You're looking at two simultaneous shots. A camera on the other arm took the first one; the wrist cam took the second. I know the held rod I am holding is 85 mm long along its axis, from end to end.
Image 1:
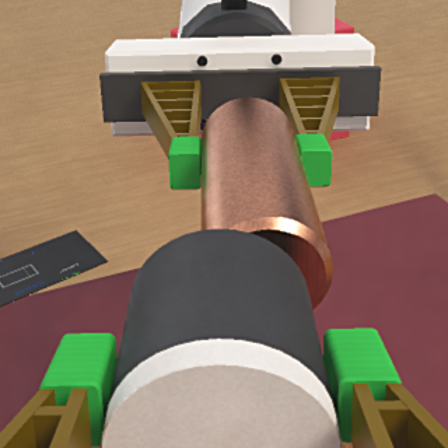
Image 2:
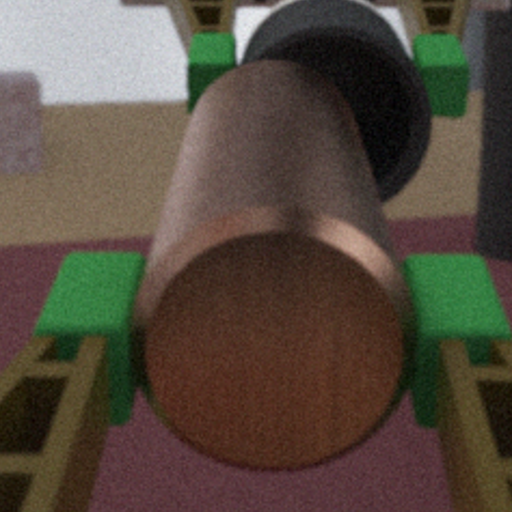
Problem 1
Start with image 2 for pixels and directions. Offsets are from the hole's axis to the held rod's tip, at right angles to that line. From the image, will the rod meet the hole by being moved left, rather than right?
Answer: No
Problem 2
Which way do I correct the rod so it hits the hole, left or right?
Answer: right
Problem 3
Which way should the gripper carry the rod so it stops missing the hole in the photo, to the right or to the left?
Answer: It should carry it to the right.
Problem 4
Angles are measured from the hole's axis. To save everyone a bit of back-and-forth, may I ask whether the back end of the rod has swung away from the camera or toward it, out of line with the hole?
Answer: Toward
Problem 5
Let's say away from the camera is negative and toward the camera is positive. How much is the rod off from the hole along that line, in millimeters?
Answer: +1 mm
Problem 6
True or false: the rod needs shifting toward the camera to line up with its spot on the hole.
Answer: False
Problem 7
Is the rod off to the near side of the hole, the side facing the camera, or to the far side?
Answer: near
